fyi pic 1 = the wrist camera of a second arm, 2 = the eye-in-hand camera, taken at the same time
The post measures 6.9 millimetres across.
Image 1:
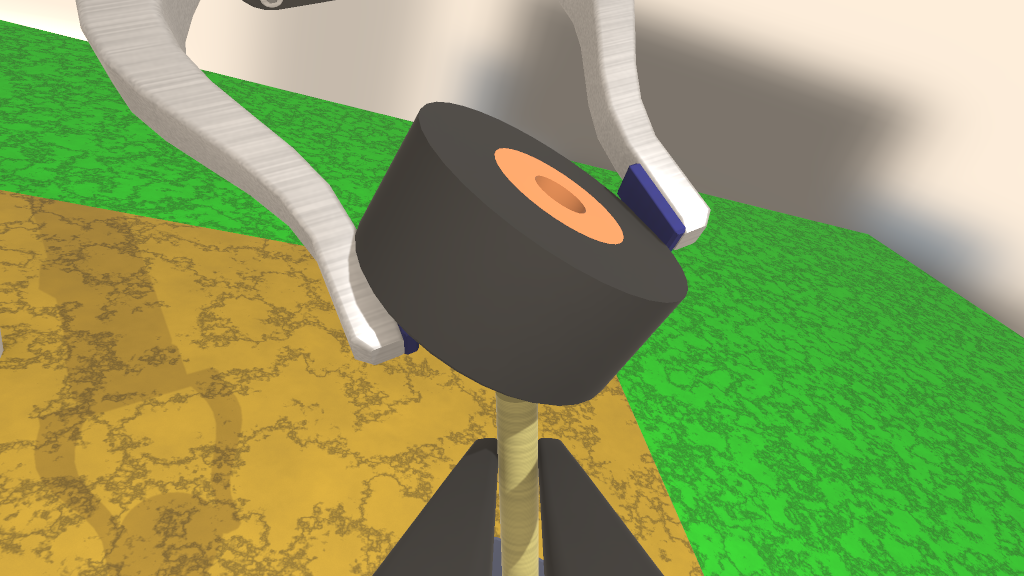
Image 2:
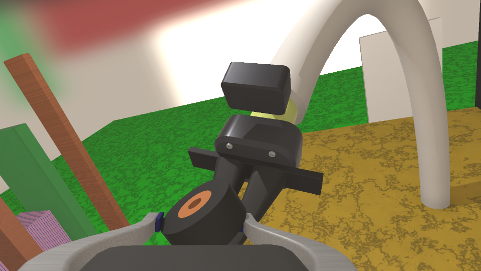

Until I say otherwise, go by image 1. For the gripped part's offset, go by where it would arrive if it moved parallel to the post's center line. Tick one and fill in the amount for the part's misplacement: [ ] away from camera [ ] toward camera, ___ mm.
Toward camera, 1.4 mm
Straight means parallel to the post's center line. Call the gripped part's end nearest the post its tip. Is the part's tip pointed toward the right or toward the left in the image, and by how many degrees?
Toward the left, 32.9°
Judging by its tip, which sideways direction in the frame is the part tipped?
Left
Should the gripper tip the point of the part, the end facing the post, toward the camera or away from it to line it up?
Toward the camera
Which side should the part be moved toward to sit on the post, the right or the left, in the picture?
right
